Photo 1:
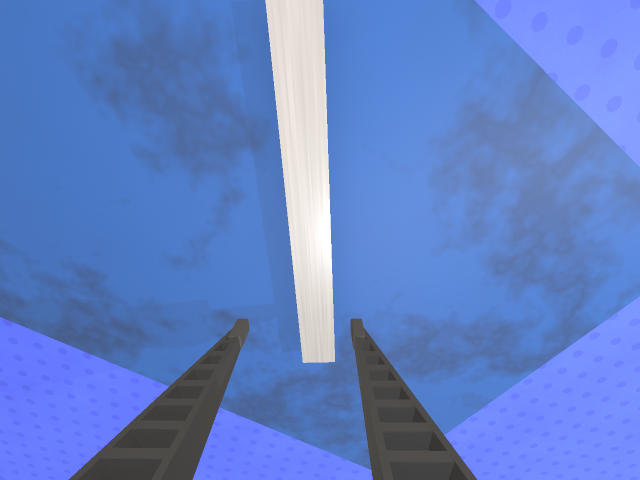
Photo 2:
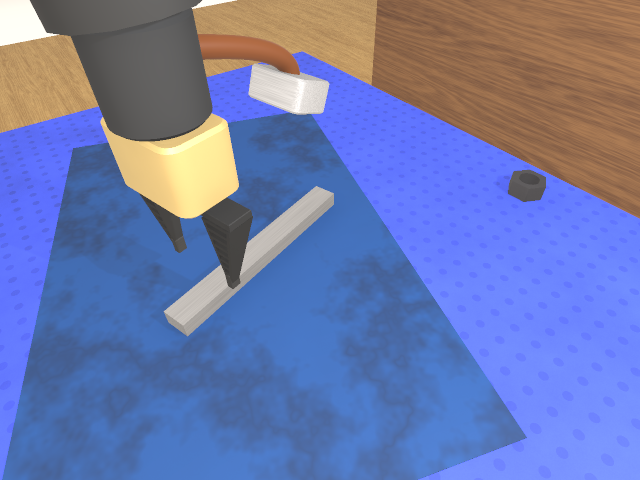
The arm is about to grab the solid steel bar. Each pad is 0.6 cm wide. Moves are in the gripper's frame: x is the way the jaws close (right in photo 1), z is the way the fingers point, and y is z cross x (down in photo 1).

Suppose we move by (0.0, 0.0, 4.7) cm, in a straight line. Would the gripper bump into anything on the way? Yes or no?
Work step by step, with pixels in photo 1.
Path of the gripper's tip: (299, 323) to (305, 280)
Height above the table: 2.7 cm to -2.0 cm
After 2.8 cm, a finger hits the table at (347, 290).
Answer: Yes
